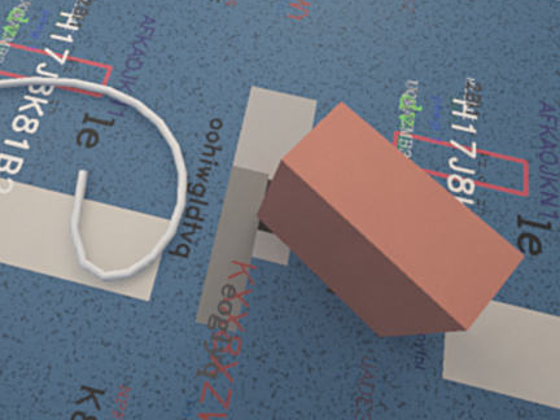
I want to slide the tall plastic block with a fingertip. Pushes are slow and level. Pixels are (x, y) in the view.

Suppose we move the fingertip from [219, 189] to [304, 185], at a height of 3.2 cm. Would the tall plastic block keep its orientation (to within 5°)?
No

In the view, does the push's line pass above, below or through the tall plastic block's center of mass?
Above it

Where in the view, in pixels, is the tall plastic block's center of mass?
[362, 231]

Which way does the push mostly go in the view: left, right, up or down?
right
